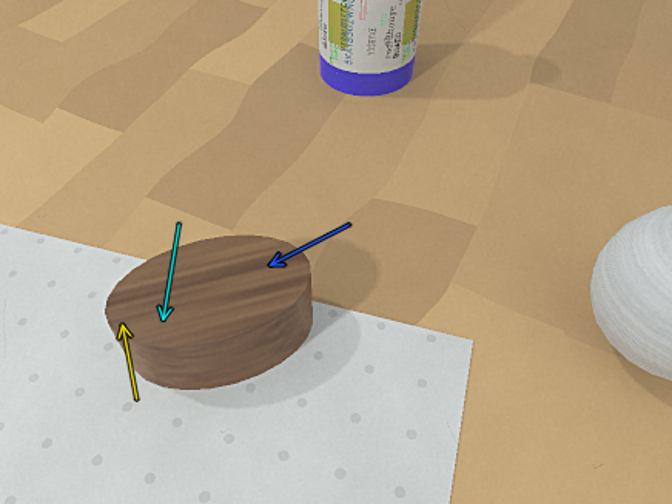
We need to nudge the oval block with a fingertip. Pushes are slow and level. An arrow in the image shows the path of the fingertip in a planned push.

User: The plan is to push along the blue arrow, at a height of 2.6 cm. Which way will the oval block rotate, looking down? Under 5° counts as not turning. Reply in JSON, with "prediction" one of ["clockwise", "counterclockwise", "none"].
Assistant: {"prediction": "none"}
